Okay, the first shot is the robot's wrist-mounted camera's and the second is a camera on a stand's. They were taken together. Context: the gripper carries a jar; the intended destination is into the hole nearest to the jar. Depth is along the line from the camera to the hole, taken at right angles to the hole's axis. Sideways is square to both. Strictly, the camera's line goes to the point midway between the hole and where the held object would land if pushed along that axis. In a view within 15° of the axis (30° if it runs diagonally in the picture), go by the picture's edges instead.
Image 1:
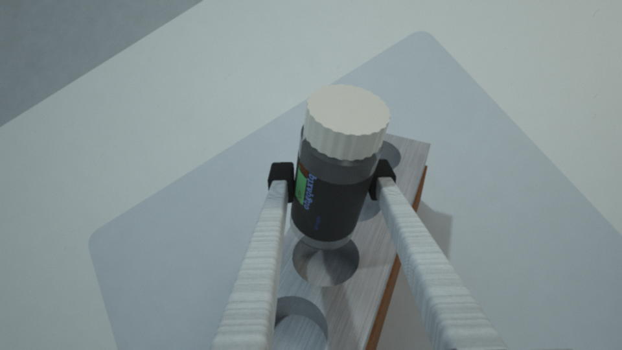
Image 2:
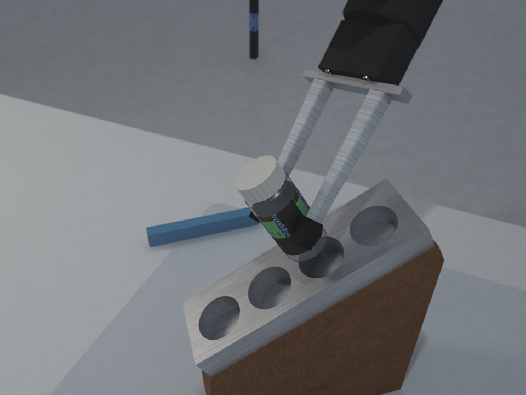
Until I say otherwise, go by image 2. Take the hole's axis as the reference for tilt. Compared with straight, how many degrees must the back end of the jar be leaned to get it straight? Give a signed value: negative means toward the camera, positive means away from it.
-8°

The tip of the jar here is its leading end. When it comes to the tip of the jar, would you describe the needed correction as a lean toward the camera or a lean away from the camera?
Away

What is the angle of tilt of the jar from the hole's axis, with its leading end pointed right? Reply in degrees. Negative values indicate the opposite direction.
1

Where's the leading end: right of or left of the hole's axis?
left

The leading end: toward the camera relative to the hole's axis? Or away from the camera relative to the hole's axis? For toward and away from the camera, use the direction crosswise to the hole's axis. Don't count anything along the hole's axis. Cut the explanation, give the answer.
toward

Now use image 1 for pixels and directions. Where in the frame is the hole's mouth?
(325, 256)

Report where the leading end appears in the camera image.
(321, 224)

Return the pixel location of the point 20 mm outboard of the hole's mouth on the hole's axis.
(325, 233)

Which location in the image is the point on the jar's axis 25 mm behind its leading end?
(329, 192)

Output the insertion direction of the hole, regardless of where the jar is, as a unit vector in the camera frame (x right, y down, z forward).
[0.02, 0.72, 0.69]

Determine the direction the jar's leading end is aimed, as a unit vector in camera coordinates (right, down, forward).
[-0.12, 0.69, 0.72]

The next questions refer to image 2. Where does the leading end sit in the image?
(307, 244)

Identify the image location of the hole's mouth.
(320, 256)

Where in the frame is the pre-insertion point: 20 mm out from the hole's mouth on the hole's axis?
(310, 241)

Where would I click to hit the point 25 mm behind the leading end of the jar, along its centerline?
(290, 221)

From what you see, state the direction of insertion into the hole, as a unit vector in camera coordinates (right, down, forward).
[0.45, 0.62, 0.65]

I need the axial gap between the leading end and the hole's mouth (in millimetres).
23 mm

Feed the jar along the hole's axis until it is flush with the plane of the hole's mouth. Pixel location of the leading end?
(319, 261)

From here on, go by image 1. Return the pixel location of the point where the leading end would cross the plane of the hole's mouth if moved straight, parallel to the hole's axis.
(322, 250)

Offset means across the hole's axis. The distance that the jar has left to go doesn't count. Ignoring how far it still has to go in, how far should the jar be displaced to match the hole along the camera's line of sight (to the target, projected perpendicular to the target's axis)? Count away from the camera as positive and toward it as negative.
-4 mm

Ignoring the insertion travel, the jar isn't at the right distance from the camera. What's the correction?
Bring it closer to the camera.

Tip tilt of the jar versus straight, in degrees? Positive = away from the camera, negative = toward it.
+2°

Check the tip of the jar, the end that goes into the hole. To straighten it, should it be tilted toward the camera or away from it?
Toward the camera
